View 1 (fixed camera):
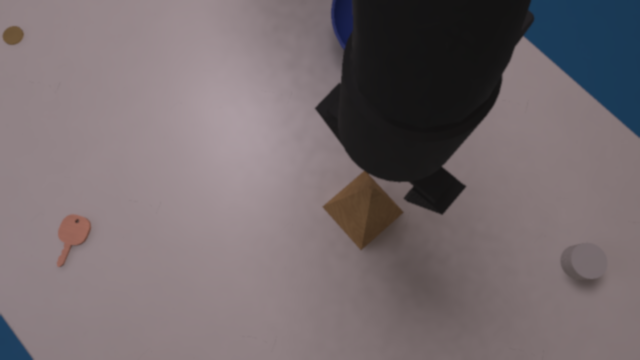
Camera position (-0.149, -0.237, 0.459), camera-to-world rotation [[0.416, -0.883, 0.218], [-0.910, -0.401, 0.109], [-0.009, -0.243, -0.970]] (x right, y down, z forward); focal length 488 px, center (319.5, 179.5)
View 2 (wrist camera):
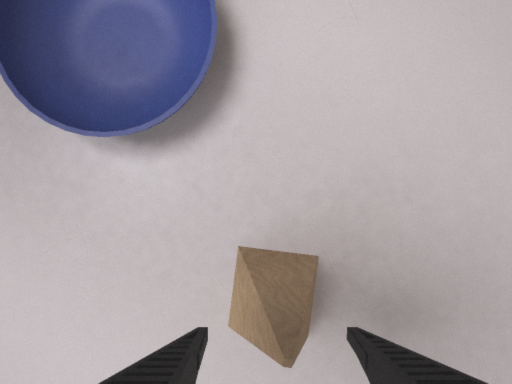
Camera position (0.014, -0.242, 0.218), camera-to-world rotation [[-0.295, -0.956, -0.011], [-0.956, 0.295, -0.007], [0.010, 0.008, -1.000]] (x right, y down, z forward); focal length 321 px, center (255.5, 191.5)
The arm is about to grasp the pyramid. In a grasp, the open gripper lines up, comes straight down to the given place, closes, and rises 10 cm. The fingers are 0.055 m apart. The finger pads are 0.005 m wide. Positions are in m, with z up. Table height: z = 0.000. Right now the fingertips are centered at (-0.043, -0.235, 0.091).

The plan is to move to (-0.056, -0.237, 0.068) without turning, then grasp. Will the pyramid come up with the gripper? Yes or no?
Yes

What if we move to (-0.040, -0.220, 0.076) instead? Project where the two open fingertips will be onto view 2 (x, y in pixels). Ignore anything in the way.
(178, 321) and (303, 321)

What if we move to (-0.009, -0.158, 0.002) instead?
(102, 260) and (184, 260)

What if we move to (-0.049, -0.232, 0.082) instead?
(210, 340) and (339, 340)
